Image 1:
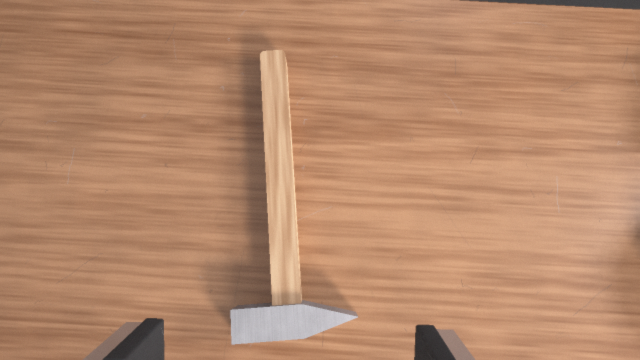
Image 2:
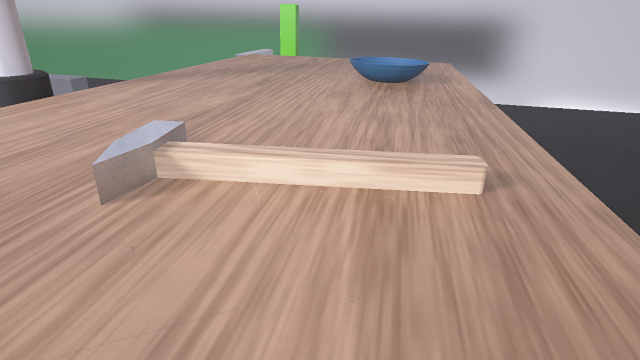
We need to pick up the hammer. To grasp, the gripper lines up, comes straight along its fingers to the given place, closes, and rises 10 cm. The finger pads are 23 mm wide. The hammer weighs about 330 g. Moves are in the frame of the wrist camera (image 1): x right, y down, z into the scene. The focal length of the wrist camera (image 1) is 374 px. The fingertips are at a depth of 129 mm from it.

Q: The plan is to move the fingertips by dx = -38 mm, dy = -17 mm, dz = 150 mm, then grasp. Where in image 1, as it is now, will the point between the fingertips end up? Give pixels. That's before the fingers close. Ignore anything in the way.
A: (254, 239)

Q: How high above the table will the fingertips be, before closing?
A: 16 mm

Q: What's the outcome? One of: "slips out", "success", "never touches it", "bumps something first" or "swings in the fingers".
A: slips out
